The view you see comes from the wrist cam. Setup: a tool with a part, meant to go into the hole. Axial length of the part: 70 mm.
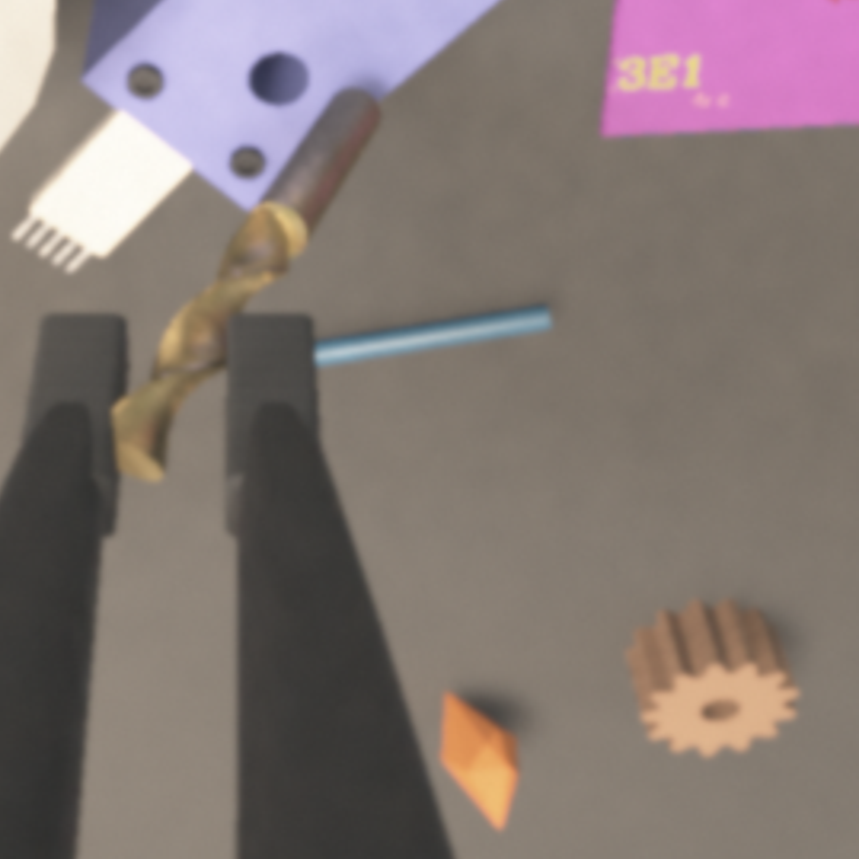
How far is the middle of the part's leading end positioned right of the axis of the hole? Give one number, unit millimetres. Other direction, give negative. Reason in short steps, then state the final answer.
Leading end at x=355, y=110, hole at x=278, y=79
Gap along the axis ≈ 4.1 mm
Pushed straight in, it lands at x=353, y=92
Its miss has a component of 73.8 px right
Scale that way ≈ 8.24 px/mm
Offset = 73.8 / 8.24 = 9.0 mm
Answer: 9.0
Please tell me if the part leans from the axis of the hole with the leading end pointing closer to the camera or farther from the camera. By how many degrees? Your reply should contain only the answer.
farther, 9°
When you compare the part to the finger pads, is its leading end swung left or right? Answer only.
right
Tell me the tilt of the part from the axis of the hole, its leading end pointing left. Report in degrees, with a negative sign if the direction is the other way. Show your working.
Leading end at x=355, y=110
50 mm back along its center line: x=211, y=329
If it were straight, that would be at x=388, y=398
The difference has a component of 170.8 px left
At about 10.76 px/mm, that's 170.8 / 10.76 = 15.9 mm
Its tail end leans asin(15.9 / 50) = 19° that way, so its leading end points right
Answer: -19
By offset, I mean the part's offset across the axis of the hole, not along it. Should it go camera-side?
Yes.
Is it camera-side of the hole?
No.
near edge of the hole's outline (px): x=276, y=51
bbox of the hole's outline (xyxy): [247, 51, 310, 106]
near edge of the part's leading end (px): x=355, y=90
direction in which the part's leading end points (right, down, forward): [0.33, -0.51, 0.80]
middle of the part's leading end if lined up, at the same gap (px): x=279, y=97
